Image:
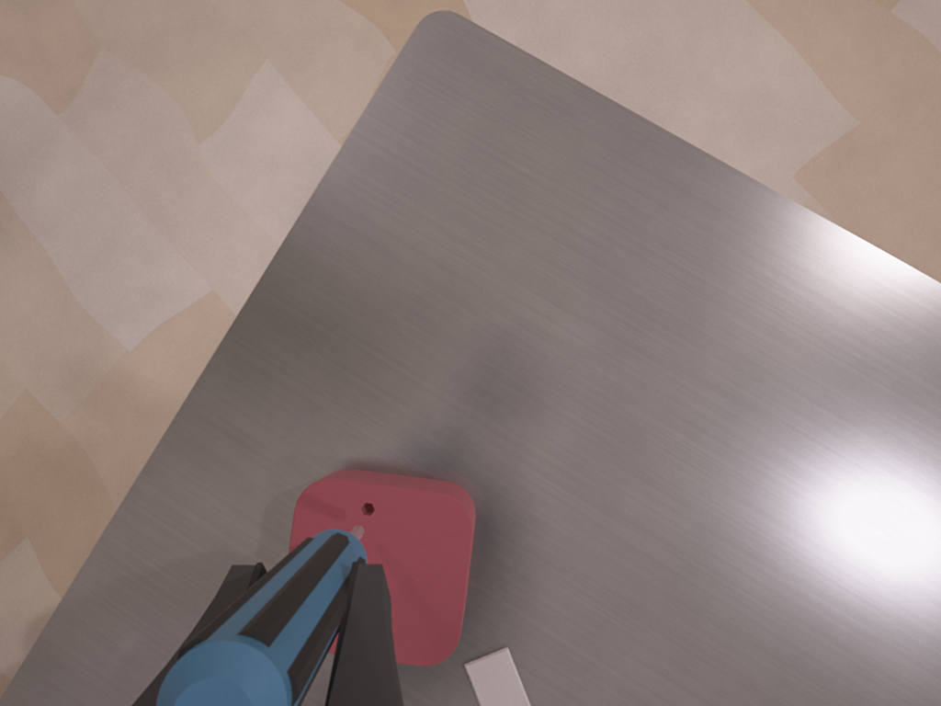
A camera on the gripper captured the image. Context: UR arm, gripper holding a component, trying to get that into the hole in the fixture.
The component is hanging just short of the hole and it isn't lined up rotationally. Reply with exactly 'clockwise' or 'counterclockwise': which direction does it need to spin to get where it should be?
clockwise
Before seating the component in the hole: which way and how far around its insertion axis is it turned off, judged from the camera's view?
counterclockwise 8°
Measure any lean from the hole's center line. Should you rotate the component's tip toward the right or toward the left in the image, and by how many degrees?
Toward the right, 5°
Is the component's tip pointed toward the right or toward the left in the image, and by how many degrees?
Toward the left, 5°
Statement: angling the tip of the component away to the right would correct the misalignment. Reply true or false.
true
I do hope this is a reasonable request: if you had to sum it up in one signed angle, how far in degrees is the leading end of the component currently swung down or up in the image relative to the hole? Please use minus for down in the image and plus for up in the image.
-3°
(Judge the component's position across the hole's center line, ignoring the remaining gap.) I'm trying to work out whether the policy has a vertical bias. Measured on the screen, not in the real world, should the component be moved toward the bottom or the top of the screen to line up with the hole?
Top
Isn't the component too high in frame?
No
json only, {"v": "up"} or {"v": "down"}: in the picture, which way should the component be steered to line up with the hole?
{"v": "up"}
